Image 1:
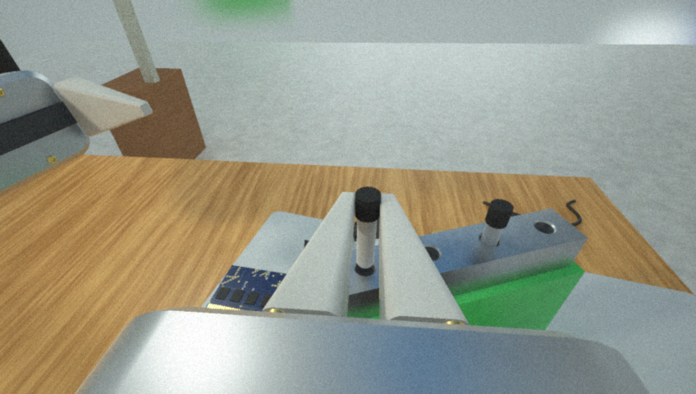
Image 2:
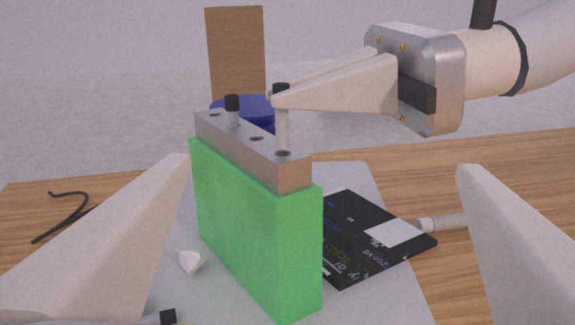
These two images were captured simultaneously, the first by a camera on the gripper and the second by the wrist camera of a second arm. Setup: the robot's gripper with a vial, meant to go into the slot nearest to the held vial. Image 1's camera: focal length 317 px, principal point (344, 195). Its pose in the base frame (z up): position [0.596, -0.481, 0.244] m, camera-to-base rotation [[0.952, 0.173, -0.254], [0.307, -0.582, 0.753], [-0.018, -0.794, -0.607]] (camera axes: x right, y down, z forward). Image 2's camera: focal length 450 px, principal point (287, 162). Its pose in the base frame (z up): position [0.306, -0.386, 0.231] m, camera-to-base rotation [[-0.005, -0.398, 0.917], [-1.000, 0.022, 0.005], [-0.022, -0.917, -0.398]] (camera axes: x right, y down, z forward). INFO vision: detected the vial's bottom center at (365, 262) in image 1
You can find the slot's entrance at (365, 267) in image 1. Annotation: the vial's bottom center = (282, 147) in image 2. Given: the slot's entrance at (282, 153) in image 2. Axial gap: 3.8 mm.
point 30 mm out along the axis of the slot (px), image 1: (366, 221)
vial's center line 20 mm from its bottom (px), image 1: (366, 231)
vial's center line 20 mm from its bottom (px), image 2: (281, 117)
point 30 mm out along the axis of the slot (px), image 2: (281, 108)
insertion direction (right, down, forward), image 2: [0.02, 0.92, 0.40]
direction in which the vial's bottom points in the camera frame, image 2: [0.02, 0.92, 0.39]
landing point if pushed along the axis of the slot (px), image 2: (283, 153)
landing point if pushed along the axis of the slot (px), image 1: (365, 267)
